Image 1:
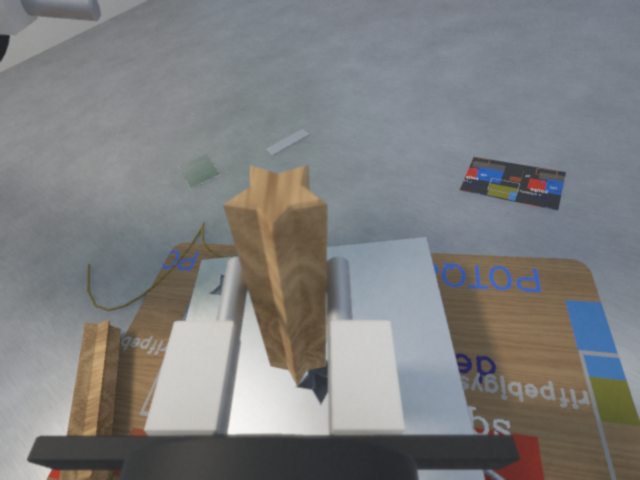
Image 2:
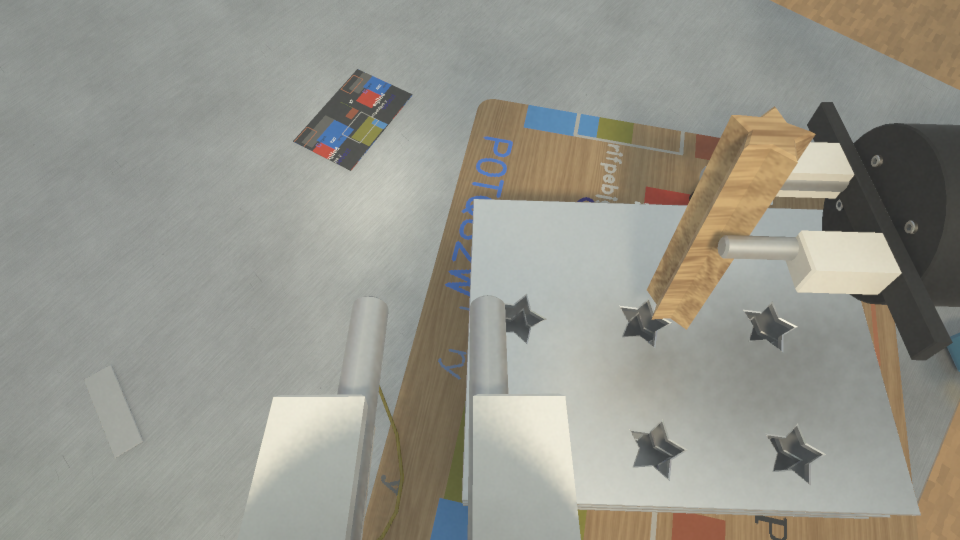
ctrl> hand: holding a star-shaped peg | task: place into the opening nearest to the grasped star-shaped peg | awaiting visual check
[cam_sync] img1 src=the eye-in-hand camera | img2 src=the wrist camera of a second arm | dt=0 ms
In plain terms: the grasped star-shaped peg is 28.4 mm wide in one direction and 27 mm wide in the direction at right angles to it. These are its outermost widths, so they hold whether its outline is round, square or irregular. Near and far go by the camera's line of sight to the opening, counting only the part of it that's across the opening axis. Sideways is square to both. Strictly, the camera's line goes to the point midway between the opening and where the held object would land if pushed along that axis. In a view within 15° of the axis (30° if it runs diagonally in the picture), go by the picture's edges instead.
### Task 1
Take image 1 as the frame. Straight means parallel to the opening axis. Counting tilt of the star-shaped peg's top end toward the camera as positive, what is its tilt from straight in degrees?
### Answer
4°
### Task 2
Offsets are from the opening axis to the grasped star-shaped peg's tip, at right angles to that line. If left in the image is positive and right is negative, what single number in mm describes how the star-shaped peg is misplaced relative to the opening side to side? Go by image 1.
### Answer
+6.5 mm
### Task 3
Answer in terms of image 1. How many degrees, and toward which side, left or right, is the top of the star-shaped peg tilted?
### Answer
8 degrees, right
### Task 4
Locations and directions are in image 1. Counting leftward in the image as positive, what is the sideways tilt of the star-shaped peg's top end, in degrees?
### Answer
-8°
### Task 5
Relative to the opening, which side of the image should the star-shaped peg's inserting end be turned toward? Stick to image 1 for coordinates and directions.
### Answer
Right
